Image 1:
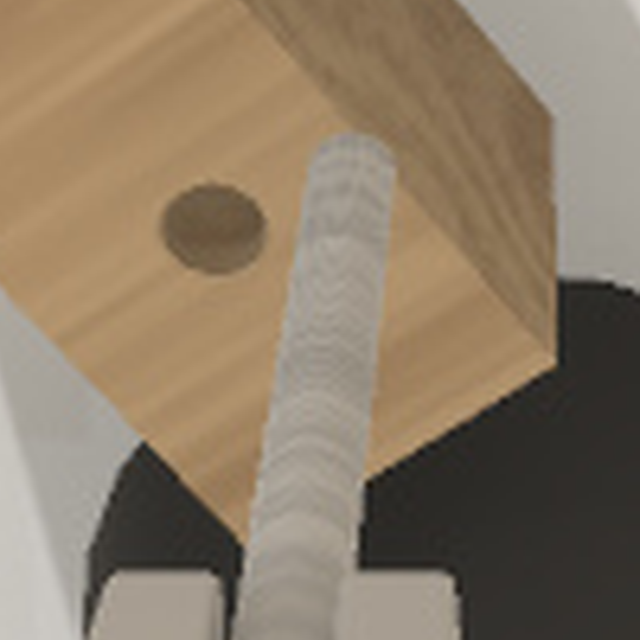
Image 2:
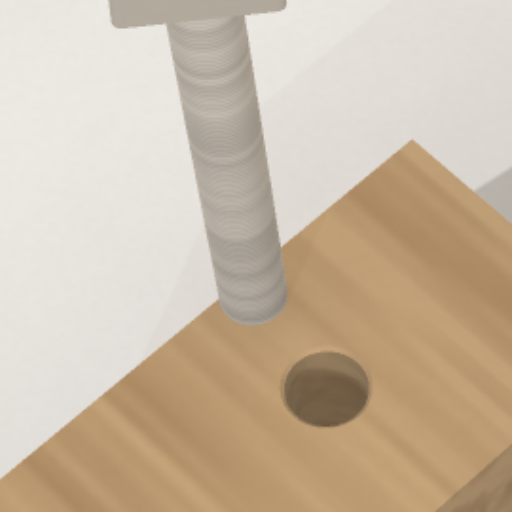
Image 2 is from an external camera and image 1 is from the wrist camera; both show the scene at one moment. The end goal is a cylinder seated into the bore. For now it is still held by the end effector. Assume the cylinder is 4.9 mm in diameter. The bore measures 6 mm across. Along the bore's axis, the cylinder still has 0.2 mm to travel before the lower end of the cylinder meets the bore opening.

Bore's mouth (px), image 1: (214, 233)
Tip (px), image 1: (352, 171)
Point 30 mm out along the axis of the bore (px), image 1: (148, 560)
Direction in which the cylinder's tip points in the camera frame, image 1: [0.00, -0.38, 0.93]
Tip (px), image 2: (253, 295)
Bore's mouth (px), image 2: (326, 386)
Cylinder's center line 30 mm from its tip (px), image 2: (212, 60)
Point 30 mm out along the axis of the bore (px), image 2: (310, 157)
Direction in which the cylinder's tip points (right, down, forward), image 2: [0.05, 0.49, 0.87]
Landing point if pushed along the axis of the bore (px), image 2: (253, 296)
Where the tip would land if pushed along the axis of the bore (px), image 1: (352, 169)

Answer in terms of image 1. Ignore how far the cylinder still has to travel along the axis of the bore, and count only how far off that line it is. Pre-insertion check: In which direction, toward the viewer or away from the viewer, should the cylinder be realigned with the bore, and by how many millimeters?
Away from the viewer, 5.6 mm

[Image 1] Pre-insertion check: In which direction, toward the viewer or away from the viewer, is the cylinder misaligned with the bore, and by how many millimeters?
Toward the viewer, 5.6 mm

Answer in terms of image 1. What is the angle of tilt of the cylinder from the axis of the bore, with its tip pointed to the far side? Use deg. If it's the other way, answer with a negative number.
+2

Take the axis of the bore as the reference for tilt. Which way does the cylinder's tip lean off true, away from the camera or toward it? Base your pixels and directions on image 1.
Away

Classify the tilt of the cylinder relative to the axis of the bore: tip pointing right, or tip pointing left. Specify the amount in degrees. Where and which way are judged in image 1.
0°

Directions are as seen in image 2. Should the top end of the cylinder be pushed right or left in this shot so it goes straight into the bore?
Right.

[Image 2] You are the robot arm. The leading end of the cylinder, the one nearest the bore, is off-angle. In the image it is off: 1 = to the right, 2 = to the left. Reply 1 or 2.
1
